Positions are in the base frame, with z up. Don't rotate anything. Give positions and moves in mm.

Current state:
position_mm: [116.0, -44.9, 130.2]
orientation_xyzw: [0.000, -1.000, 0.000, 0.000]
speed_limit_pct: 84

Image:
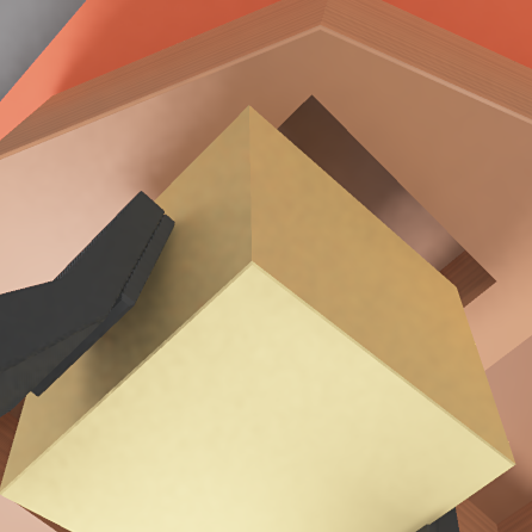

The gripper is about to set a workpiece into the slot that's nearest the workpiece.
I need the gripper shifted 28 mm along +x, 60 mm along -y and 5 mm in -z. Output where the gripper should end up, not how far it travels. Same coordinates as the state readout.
[144.0, -104.9, 125.2]

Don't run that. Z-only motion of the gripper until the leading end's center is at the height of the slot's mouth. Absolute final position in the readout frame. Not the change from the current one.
[116.0, -44.9, 114.2]
